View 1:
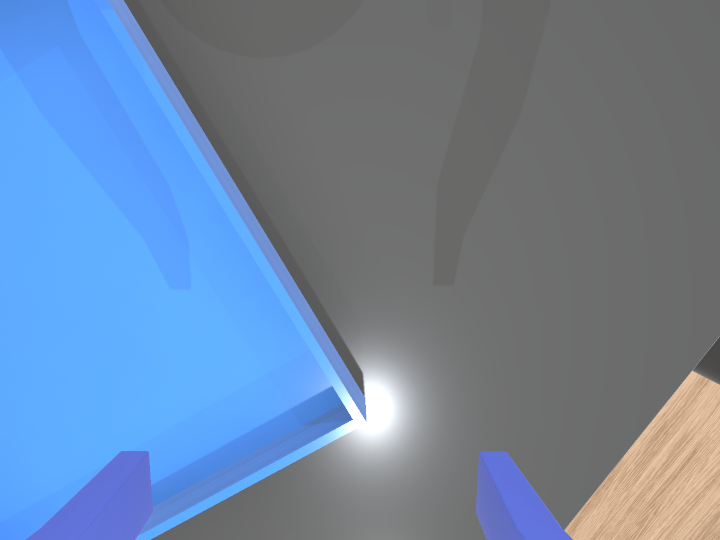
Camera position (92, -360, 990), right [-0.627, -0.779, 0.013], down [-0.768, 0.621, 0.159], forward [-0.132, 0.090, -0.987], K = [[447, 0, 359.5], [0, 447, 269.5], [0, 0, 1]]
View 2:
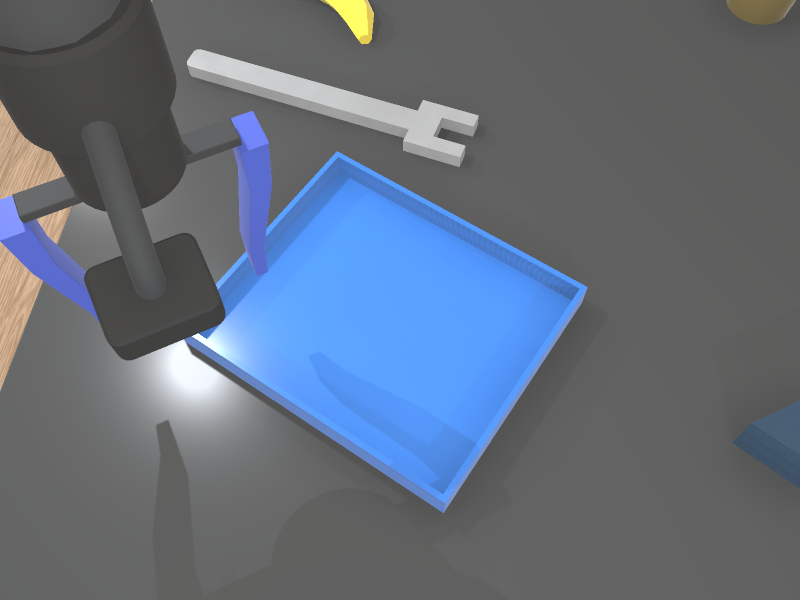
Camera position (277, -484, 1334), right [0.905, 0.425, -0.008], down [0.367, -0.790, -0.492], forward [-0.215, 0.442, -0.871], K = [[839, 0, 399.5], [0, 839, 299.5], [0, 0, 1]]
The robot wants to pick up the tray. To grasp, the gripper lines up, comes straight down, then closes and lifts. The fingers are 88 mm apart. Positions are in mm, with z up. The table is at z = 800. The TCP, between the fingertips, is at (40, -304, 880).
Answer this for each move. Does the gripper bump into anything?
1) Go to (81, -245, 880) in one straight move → No.
